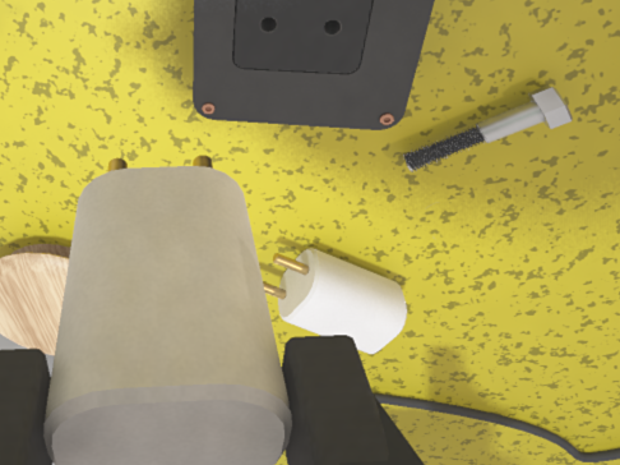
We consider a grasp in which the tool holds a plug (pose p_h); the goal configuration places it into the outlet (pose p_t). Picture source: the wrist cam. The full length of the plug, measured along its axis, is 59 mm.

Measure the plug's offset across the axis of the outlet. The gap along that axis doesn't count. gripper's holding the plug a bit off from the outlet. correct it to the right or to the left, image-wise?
to the right
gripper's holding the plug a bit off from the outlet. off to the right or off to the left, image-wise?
to the left
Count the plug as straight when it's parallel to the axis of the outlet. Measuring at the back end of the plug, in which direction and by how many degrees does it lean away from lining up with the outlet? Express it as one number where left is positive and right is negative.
-9°
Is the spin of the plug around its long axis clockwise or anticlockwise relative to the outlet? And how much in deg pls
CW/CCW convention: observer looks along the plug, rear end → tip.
0°
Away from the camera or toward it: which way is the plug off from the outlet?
away
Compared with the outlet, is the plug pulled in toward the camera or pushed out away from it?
Pushed out
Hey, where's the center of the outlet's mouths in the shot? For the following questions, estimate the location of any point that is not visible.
(300, 26)
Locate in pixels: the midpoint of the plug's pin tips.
(160, 162)
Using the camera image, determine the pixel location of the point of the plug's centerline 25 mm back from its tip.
(162, 249)
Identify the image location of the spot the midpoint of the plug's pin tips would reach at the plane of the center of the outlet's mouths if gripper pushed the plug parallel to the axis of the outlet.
(185, 42)
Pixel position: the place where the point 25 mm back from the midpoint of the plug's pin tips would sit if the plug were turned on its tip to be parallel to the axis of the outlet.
(141, 248)
